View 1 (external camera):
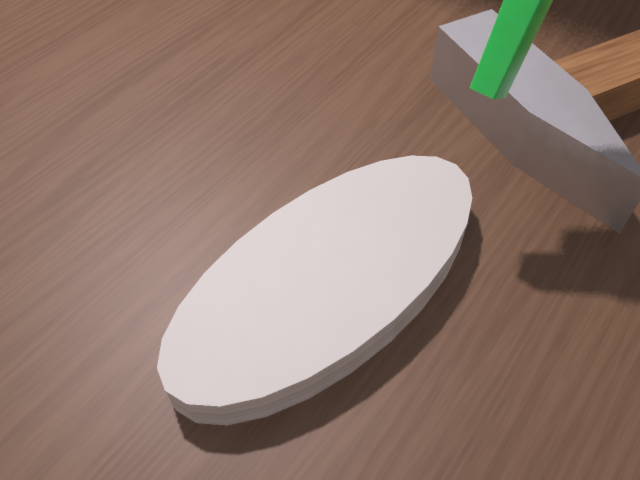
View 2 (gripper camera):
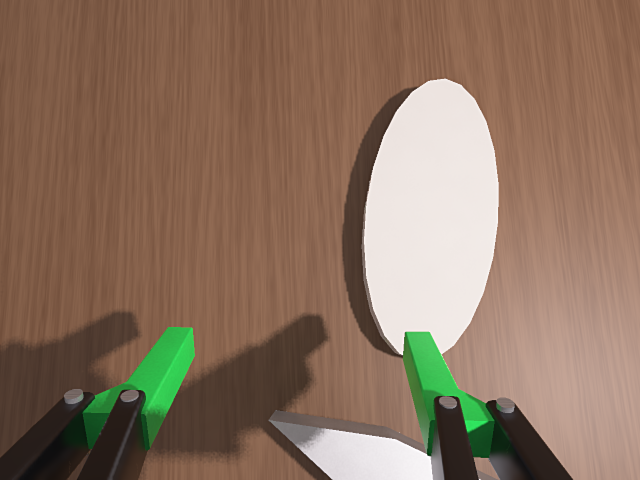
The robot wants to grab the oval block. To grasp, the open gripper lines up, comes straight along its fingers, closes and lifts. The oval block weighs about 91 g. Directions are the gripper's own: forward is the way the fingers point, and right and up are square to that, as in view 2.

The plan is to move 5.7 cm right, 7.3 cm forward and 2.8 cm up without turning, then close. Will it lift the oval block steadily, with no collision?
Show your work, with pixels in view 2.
Open fingertips: (350, 213) and (507, 215)
Their height above the table: 1.0 cm
Way in: clear.
The fingers overlap it by 1.0 cm from their tips.
Width at the pads: 6.1 cm
Once gripped, the pads press on it head-on.
Weight: about 91 g
Center of mass: (428, 216)
The pads can hold that.
Answer: Yes.
